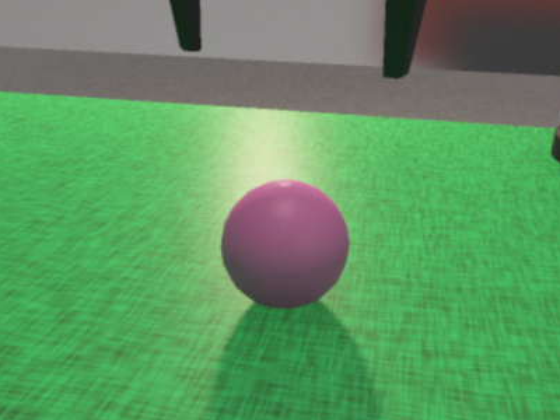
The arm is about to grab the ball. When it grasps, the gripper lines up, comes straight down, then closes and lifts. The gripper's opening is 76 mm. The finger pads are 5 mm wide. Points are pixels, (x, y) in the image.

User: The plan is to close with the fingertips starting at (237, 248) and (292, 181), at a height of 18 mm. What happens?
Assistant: A finger hits the ball on the way in.
